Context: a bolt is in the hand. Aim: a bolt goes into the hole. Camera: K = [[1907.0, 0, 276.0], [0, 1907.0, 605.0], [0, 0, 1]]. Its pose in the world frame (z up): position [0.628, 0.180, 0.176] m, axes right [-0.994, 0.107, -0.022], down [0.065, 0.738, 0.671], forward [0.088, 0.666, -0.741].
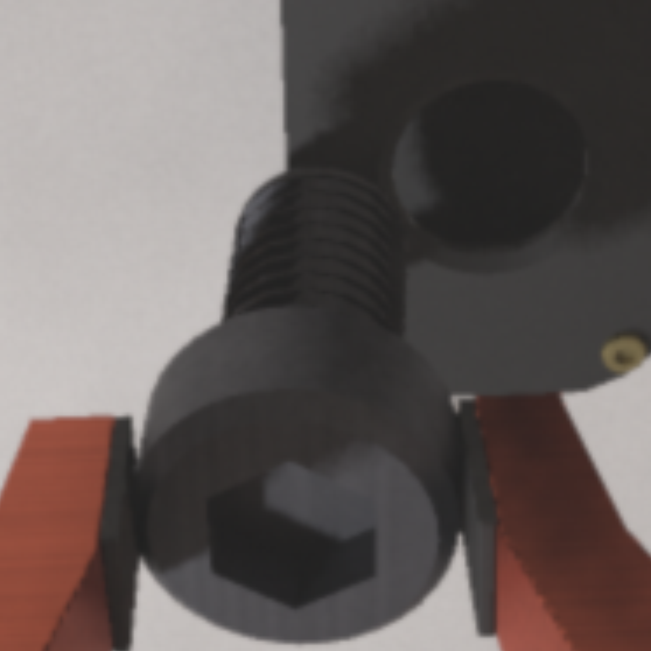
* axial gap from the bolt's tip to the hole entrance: 3.2 mm
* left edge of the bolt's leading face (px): (241,242)

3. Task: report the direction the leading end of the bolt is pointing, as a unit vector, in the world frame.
[-0.05, 0.00, -1.00]

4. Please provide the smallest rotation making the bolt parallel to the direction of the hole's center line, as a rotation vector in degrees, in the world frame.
[0, -3, 0]
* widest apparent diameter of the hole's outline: 198 px
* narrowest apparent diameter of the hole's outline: 172 px

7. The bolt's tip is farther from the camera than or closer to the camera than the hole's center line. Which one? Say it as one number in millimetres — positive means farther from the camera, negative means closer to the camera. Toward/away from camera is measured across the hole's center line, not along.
3.2

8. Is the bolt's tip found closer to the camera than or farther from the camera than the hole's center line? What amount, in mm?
farther, 3.2 mm
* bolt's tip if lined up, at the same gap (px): (493,195)
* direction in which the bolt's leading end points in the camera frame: [0.07, -0.67, 0.74]

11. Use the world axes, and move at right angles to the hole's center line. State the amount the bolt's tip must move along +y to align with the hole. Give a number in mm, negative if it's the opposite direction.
-3.0
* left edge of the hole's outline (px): (393,184)
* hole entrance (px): (491,177)

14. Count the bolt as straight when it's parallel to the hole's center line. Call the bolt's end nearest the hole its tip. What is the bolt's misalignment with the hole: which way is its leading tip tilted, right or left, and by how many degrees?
Right, 3 degrees

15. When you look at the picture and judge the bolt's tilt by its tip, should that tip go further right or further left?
The tip should go further left.
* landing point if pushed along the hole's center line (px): (321,220)
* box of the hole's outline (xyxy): [393, 87, 589, 261]
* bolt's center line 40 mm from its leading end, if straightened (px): (318,522)
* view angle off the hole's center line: 30°
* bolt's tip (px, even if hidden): (320,238)

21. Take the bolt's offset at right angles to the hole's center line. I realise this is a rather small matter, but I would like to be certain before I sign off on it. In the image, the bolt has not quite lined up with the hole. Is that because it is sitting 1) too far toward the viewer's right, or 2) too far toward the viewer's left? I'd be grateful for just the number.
2

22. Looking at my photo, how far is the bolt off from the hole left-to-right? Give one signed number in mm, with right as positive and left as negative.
-15.5 mm
